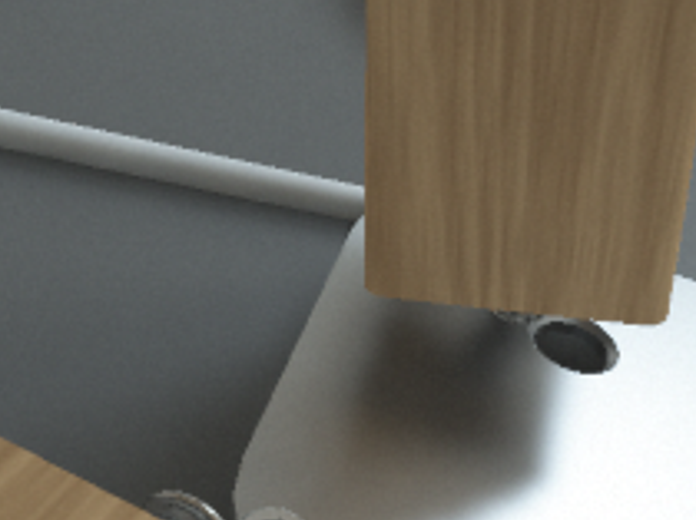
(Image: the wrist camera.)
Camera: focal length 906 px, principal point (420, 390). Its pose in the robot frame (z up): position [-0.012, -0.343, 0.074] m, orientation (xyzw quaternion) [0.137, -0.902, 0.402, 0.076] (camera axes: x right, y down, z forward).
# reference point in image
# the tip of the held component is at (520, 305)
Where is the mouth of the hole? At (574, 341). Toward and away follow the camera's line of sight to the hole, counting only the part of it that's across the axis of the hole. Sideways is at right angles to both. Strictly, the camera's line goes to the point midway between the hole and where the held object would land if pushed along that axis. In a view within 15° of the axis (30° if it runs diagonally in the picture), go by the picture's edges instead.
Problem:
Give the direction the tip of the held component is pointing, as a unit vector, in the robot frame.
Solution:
[-0.25, -0.04, -0.97]
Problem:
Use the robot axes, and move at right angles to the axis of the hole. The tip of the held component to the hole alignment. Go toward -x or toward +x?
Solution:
-x
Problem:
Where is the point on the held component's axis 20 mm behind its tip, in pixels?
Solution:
(533, 150)
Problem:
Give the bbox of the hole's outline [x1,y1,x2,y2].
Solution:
[536, 315, 611, 368]
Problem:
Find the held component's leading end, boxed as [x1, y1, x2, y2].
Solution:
[487, 285, 552, 325]
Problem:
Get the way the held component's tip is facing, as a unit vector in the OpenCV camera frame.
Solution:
[0.01, 0.73, 0.68]
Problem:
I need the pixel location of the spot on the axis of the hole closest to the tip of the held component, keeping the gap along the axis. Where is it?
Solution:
(580, 329)
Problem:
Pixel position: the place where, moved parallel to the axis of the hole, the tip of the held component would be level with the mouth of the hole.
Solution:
(515, 317)
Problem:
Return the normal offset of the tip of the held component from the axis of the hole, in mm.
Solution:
7.6 mm
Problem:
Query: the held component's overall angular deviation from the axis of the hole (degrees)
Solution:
15 degrees
